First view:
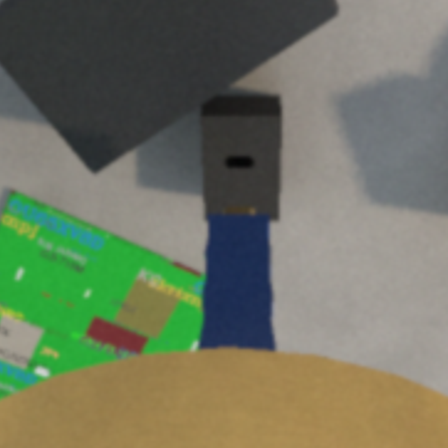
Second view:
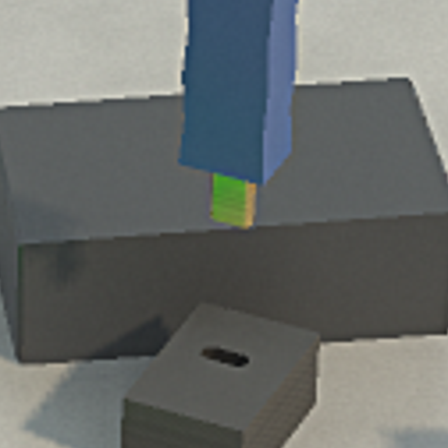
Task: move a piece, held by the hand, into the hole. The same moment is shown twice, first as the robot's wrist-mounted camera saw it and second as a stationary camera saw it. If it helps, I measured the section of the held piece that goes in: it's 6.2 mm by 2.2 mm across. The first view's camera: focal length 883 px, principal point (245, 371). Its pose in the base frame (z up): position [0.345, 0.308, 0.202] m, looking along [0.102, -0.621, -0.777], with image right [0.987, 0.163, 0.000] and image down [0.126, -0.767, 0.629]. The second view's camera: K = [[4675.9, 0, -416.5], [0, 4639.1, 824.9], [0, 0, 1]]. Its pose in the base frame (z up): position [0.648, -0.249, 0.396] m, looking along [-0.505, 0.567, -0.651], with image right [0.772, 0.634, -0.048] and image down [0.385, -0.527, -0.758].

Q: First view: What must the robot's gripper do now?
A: It's lined up and straight, so slide it straight in.

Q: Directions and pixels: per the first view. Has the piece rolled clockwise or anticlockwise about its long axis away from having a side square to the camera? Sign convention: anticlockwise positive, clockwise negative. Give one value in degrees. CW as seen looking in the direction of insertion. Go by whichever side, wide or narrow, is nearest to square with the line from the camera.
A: 0.8

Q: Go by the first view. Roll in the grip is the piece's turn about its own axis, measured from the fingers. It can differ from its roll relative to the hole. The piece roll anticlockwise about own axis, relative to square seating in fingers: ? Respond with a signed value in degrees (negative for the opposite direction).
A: 0.0
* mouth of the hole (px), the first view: (239, 162)
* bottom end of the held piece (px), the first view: (238, 210)
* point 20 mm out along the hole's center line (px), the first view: (238, 204)
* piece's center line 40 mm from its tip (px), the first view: (237, 321)
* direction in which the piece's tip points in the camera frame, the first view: [0.00, -0.63, 0.78]
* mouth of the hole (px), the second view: (224, 356)
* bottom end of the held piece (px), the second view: (231, 220)
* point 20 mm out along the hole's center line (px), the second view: (230, 238)
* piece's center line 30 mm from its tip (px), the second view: (241, 32)
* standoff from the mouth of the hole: 23.0 mm
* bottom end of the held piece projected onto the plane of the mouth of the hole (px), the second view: (224, 356)
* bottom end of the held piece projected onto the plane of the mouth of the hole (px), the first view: (239, 162)
